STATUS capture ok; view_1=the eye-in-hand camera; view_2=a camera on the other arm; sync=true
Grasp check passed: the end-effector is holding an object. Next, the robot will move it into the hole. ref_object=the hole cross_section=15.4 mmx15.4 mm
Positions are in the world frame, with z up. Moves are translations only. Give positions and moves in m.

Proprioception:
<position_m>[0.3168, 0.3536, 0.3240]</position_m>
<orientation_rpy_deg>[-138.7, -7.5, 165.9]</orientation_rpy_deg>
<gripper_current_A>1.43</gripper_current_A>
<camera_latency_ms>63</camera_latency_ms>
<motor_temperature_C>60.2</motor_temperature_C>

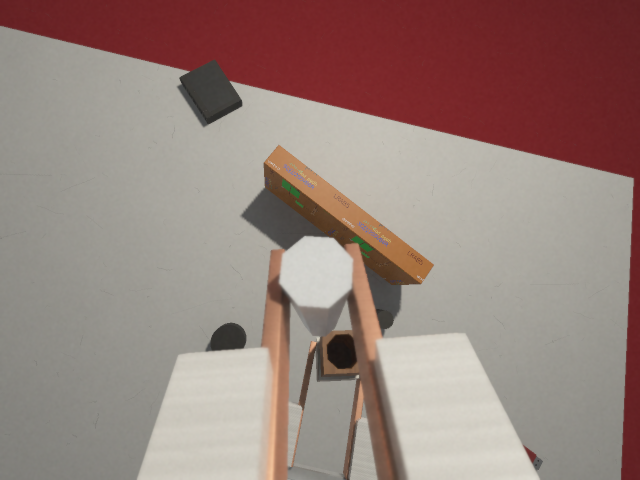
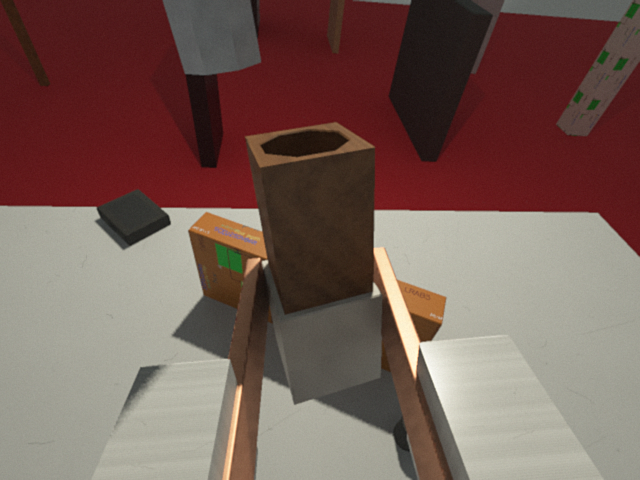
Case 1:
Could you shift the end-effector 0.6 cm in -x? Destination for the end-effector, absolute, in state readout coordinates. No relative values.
[0.3108, 0.3536, 0.3240]
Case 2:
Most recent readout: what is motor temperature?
60.2 C
